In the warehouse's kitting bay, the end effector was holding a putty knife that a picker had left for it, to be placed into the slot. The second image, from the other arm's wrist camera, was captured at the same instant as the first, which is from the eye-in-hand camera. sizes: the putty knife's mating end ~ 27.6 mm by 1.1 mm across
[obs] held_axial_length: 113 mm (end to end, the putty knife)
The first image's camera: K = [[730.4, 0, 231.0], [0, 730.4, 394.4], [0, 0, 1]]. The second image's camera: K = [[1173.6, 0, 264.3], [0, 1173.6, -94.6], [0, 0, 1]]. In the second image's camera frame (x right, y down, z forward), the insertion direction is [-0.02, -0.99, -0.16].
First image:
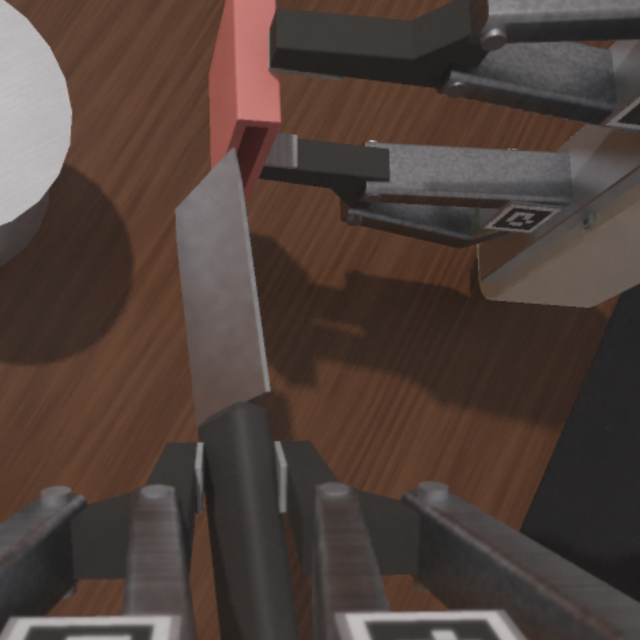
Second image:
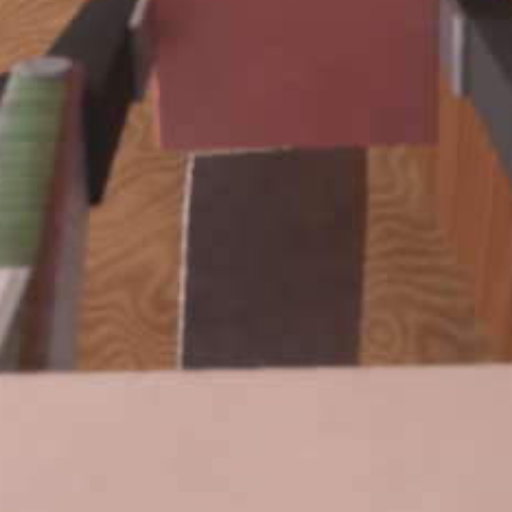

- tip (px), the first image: [203, 180]
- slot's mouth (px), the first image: [243, 165]
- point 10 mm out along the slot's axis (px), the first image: [244, 205]
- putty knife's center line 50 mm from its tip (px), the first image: [229, 395]
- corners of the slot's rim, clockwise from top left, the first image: [246, 126], [269, 127], [241, 197], [221, 196]
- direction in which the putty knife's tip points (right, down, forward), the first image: [-0.12, -0.96, 0.26]
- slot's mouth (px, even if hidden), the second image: [296, 134]
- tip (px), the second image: [281, 148]
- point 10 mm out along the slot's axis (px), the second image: [298, 206]
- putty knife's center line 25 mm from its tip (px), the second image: [273, 319]
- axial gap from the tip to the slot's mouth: 5.5 mm
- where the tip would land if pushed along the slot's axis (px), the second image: [280, 110]
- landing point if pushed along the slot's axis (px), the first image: [202, 158]
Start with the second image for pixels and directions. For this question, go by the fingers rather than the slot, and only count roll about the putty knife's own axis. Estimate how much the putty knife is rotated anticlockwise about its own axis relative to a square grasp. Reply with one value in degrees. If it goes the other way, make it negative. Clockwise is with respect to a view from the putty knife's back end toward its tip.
-31
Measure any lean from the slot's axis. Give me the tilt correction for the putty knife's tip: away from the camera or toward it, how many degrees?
Toward the camera, 5°
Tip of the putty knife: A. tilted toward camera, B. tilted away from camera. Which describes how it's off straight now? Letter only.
B
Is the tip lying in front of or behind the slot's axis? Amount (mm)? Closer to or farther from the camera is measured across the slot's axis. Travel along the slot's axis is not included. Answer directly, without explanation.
behind, 9.7 mm
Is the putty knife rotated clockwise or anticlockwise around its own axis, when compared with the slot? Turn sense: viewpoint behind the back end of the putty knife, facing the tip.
clockwise
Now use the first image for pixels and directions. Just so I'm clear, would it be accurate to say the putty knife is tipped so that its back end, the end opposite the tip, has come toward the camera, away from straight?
Yes
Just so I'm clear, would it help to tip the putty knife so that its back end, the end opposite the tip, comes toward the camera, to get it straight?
No
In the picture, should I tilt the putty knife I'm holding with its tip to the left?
No
